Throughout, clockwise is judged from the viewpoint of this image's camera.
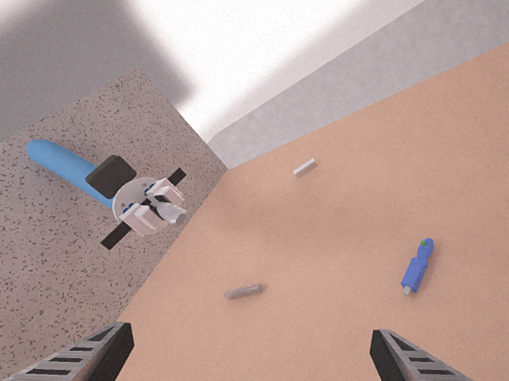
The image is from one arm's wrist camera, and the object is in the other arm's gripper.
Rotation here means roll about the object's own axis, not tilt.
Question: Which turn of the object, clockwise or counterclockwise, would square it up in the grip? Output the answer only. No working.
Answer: Clockwise

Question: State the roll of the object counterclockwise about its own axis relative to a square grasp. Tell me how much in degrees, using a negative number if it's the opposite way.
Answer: +9
